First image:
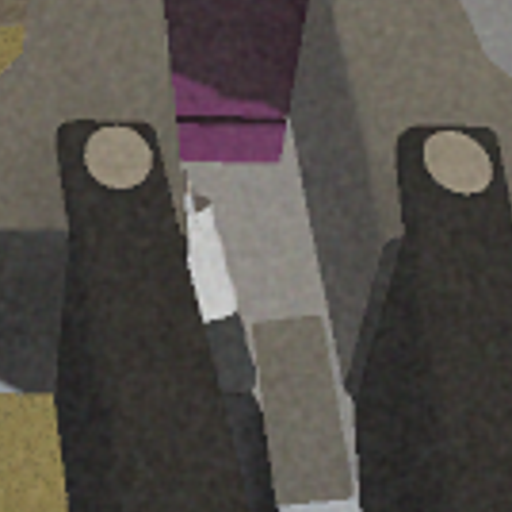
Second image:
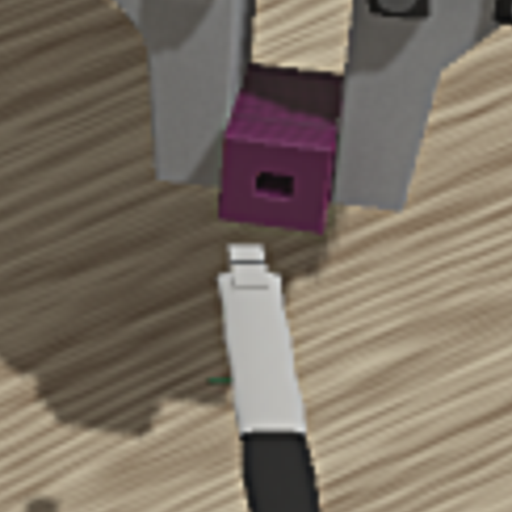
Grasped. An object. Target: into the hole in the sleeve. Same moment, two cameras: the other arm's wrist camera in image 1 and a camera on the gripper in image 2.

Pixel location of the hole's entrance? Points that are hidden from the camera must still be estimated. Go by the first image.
(199, 108)

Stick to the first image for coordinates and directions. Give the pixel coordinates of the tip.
(169, 184)

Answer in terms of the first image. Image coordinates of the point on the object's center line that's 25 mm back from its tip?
(203, 296)

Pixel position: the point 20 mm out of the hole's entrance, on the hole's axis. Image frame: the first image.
(181, 242)

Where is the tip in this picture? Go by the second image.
(244, 253)

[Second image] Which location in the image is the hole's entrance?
(273, 186)

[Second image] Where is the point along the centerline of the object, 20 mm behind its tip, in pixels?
(263, 375)

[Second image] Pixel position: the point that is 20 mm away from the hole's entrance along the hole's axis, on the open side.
(252, 268)

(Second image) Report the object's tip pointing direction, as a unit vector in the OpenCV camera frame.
[-0.02, -0.59, 0.80]

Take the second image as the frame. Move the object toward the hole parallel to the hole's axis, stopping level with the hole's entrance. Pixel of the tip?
(259, 198)

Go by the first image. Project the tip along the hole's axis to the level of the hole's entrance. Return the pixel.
(181, 90)

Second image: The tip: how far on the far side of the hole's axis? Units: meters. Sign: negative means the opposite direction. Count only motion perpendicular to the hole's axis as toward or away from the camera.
+0.002

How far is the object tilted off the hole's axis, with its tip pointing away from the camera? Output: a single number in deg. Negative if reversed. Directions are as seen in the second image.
-7

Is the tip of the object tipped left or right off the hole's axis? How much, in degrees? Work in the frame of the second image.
15° left

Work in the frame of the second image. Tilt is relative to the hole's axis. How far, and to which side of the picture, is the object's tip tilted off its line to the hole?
15° to the left

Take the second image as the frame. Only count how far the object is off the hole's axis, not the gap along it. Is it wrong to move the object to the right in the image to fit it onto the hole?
No

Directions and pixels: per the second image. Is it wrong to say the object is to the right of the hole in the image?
Yes

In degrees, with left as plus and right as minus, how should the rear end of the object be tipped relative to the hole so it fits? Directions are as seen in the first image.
+12°
